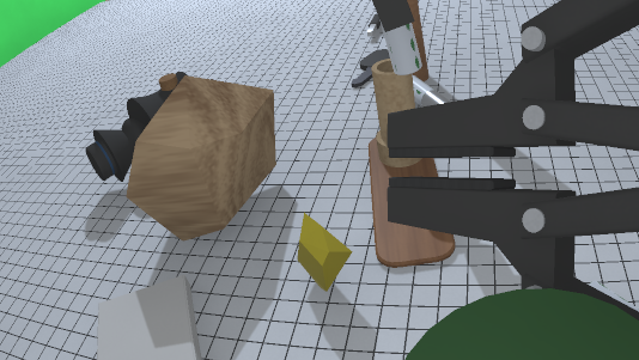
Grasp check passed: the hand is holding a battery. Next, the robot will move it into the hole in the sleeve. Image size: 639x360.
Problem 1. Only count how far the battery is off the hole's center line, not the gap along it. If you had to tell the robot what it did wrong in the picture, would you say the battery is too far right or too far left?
I'd say it's too far right.

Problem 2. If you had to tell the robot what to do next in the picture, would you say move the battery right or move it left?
I'd say move it left.

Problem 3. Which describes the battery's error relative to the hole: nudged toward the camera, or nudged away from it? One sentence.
It's nudged toward the camera.

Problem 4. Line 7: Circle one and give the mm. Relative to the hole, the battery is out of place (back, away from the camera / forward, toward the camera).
Forward, toward the camera, 7.6 mm

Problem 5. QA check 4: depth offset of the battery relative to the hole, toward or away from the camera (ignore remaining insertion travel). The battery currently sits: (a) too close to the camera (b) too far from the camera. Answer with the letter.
a

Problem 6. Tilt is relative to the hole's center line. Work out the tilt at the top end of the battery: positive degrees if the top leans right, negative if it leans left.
-8.4°

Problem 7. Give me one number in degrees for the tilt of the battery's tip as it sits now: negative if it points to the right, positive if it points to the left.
-8.4°
